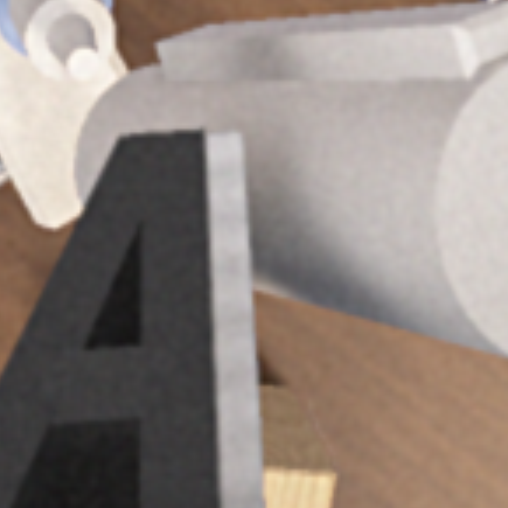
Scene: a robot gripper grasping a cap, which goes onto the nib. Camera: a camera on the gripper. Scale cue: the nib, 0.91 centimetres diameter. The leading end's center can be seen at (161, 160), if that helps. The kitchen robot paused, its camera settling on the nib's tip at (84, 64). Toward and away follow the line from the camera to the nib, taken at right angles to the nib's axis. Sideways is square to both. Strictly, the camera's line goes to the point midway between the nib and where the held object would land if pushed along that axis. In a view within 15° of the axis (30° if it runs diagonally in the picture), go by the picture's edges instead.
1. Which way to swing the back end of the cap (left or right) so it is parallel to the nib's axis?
Left
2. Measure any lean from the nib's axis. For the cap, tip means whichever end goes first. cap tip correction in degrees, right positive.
17.5
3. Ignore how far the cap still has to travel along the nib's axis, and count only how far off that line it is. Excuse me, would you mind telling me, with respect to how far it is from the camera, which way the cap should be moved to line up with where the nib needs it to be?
Nearer the camera
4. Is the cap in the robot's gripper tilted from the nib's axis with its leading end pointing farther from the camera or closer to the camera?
Farther
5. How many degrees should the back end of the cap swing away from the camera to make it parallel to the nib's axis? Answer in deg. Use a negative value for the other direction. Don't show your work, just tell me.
6.8
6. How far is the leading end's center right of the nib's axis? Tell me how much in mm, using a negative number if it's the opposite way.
2
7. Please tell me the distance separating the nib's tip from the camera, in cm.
13.6 cm
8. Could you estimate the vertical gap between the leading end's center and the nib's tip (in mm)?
25 mm
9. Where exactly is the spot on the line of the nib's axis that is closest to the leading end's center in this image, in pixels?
(130, 155)
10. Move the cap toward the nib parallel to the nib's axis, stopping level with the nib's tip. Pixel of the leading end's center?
(109, 68)
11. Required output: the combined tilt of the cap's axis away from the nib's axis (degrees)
18.8°
